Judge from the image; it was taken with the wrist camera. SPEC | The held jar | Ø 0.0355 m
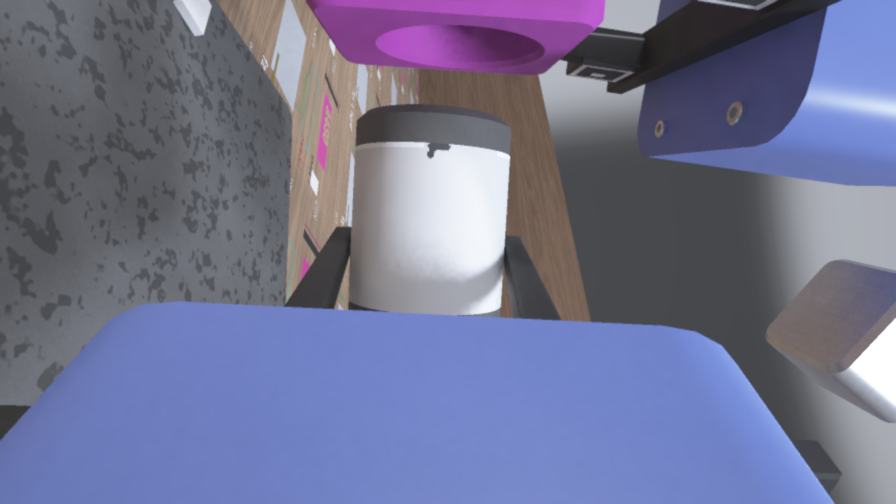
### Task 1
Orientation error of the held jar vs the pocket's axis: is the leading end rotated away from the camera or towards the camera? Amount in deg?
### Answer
Away, 4°
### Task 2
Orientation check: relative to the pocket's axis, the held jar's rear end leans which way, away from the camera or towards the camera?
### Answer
Towards
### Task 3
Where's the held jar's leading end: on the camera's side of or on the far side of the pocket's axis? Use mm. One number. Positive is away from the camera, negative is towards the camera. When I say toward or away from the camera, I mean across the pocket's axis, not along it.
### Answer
-4.1
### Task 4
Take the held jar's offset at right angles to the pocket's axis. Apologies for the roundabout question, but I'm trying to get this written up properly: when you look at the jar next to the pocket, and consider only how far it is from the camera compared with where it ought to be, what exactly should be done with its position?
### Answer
Move it farther from the camera
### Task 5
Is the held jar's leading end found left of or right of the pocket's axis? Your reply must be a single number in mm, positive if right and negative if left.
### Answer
-5.1
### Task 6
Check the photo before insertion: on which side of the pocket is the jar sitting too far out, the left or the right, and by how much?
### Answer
The left, 5.1 mm
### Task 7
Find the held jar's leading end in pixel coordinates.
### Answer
(434, 119)
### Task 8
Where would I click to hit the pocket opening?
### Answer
(459, 50)
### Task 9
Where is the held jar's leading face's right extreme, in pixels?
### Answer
(502, 123)
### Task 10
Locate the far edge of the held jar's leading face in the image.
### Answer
(435, 130)
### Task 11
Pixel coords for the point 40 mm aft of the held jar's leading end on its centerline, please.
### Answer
(425, 290)
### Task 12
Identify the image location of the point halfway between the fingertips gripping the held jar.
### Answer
(428, 237)
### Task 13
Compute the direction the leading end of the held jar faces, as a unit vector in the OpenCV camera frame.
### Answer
[0.06, -1.00, -0.06]
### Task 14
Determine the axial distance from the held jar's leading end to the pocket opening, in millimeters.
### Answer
16.7 mm
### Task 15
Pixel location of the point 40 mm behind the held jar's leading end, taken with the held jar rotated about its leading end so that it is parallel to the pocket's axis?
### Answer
(425, 288)
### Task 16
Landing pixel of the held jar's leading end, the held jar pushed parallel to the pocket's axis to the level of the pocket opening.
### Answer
(438, 44)
